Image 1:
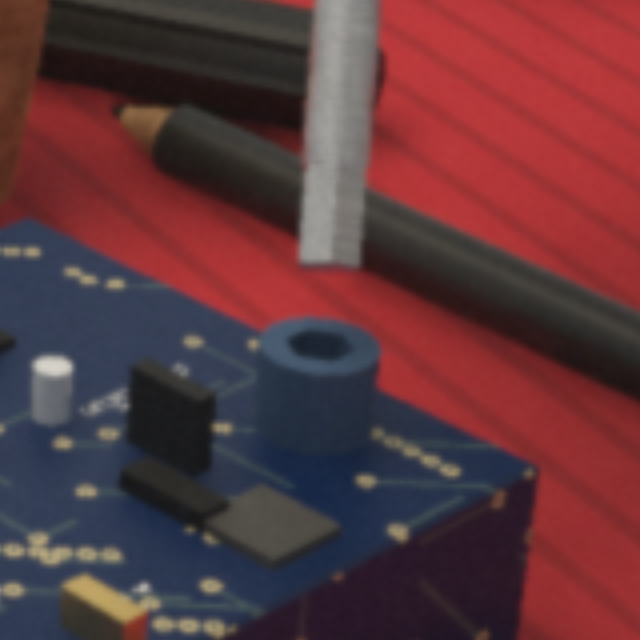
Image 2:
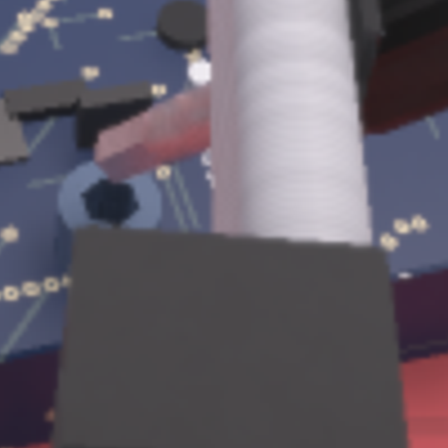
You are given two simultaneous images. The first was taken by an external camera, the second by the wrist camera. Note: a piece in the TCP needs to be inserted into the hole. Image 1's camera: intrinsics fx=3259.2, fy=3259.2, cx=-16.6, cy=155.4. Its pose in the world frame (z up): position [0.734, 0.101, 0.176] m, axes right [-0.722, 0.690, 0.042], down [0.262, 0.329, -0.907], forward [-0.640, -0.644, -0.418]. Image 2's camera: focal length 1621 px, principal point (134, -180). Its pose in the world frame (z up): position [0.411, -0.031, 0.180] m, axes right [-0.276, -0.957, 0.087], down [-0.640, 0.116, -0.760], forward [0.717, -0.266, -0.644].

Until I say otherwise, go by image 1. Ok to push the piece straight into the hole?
Not yet. Tilt the piece's top 34.6° closer to the camera, pivoting on its tip. Twist it 17.3° counterclockwise, as seen from its top. Then slide it straight in.
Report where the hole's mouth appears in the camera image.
(320, 345)
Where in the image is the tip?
(327, 270)
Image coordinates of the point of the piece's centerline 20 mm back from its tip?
(343, 64)
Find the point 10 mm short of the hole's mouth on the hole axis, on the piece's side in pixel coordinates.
(329, 251)
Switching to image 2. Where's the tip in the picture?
(116, 156)
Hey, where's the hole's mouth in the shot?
(110, 201)
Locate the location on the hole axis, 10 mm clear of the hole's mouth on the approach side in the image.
(117, 145)
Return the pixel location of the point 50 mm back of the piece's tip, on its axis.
(426, 19)
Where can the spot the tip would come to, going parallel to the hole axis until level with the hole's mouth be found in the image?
(110, 201)
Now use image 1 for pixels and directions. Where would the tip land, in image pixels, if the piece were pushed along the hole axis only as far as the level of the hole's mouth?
(320, 345)
